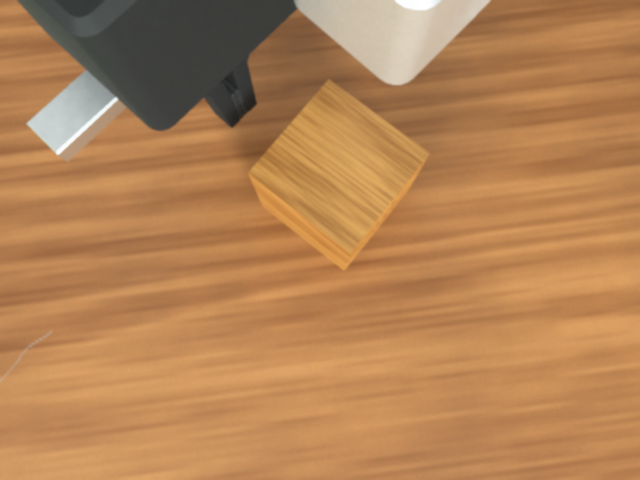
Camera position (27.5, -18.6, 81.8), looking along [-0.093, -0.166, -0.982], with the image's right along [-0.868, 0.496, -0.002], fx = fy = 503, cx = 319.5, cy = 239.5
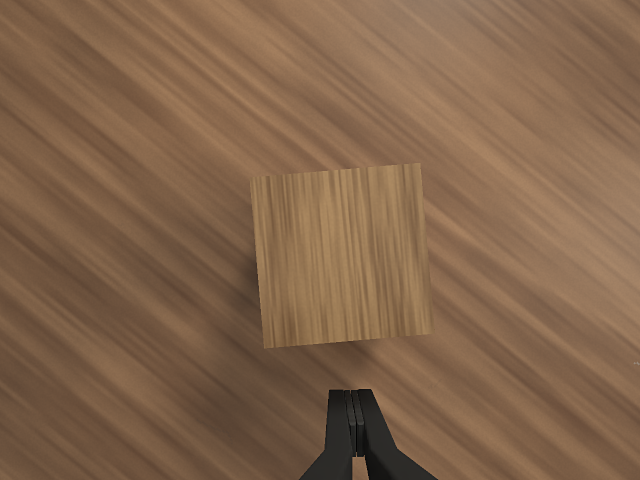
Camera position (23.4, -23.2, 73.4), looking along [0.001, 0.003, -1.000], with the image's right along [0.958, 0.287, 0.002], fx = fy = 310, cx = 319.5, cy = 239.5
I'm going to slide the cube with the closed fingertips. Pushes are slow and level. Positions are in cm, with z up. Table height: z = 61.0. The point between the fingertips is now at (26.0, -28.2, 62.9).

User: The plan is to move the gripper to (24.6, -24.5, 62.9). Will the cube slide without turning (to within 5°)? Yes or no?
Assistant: Yes

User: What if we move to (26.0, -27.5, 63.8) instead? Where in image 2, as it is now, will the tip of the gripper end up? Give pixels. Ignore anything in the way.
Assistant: (360, 397)
